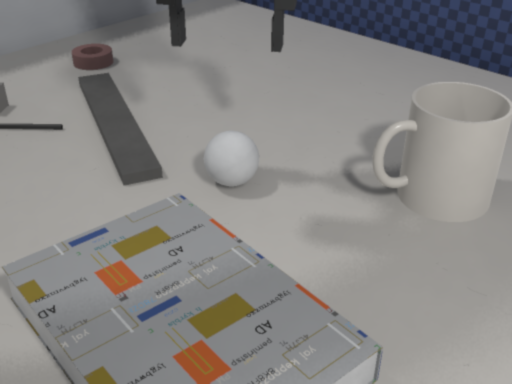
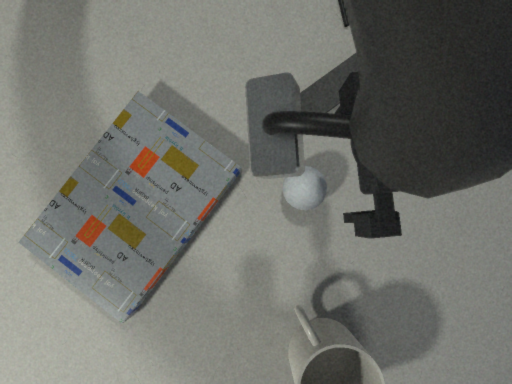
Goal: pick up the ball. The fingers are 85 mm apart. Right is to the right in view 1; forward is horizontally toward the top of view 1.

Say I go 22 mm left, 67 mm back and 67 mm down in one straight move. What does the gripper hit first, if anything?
Nothing
